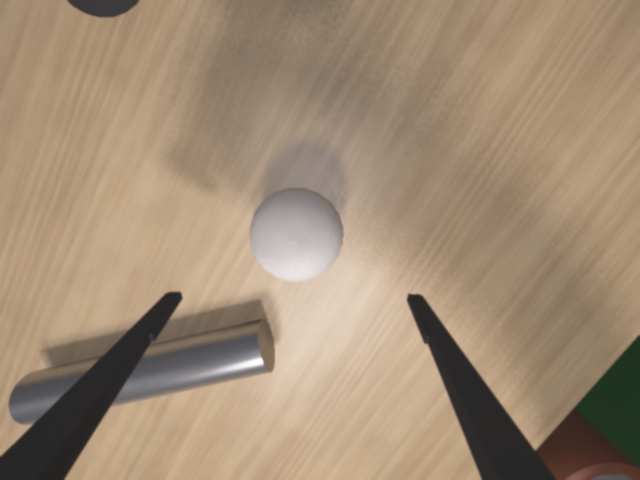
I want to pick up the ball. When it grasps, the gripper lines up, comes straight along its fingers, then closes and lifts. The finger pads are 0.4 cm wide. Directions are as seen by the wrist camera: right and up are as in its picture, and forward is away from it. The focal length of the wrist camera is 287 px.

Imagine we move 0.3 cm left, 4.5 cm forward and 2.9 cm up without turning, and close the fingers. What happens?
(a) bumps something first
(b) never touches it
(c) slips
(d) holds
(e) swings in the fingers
d
